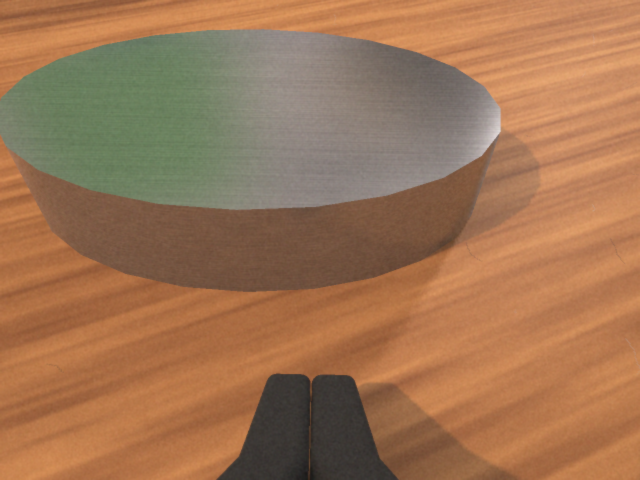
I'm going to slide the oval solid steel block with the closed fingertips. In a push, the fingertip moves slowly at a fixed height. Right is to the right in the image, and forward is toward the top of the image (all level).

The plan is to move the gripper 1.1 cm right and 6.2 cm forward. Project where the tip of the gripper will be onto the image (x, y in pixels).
(353, 200)

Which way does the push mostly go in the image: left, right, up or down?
up

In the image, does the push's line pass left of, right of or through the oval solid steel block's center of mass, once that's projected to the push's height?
Right of it

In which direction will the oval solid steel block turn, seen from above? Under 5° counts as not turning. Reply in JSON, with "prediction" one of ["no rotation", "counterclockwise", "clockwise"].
{"prediction": "counterclockwise"}

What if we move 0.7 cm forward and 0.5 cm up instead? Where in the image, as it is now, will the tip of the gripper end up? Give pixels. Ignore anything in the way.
(311, 370)
